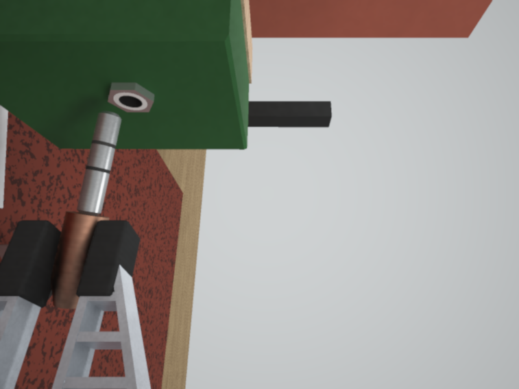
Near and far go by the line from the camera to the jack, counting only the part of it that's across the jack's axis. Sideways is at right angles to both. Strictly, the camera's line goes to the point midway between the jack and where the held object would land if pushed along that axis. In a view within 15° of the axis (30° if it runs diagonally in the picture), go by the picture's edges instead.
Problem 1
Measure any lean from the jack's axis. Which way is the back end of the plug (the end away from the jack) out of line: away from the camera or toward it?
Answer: Away from the camera
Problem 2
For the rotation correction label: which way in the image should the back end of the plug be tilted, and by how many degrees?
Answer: Right, 3°
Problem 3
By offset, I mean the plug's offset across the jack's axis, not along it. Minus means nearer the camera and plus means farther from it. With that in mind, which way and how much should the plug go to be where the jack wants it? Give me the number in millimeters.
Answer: +3.7 mm
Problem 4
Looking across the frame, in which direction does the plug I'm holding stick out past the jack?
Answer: To the left.
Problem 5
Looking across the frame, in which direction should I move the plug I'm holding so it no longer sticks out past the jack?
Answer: To the right.
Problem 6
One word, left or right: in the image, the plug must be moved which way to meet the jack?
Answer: right
